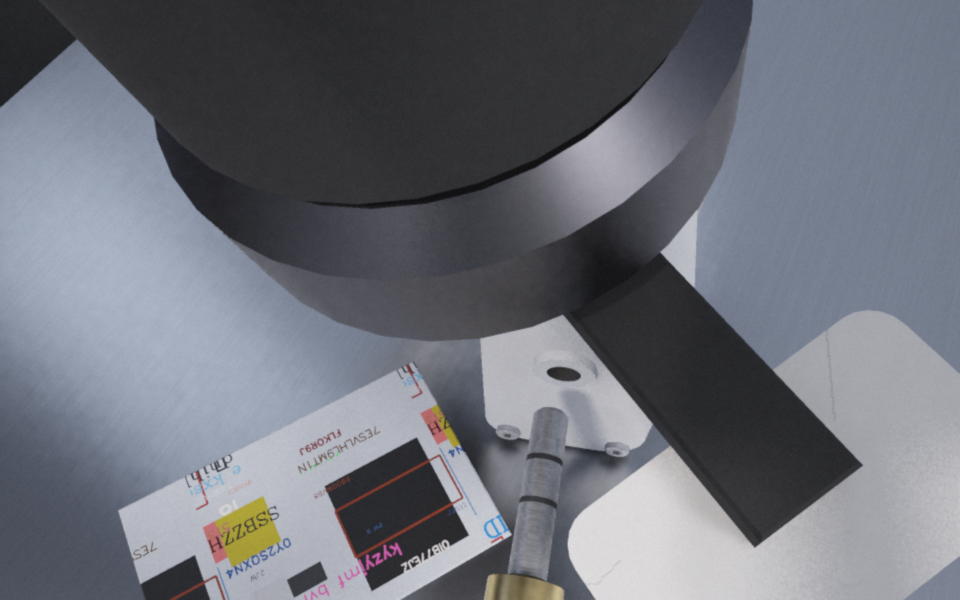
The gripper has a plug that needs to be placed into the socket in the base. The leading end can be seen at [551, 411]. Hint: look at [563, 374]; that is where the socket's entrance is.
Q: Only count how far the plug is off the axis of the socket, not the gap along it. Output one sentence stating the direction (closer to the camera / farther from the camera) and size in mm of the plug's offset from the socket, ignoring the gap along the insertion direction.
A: The plug is 4 mm closer to the camera.
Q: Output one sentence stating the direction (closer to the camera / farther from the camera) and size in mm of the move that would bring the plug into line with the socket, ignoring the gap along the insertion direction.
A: Move it 4 mm farther from the camera.
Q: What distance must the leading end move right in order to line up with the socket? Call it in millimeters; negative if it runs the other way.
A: 1
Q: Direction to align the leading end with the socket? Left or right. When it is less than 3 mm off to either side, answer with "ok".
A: ok
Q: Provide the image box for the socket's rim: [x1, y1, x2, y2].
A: [546, 366, 581, 381]
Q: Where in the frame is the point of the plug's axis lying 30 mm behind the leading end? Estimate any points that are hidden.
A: [525, 584]
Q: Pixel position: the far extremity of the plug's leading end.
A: [551, 416]
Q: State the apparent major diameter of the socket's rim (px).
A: 35 px
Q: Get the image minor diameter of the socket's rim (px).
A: 14 px
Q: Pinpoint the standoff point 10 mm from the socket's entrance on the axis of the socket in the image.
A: [557, 423]
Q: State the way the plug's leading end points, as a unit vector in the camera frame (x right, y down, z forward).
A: [0.19, -0.85, 0.50]
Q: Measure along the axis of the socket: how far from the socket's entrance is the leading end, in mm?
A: 9 mm
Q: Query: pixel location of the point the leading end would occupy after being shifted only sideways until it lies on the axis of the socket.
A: [557, 420]
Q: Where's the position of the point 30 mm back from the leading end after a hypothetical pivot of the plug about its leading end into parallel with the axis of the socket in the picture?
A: [528, 585]
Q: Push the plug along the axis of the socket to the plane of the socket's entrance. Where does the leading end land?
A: [558, 365]
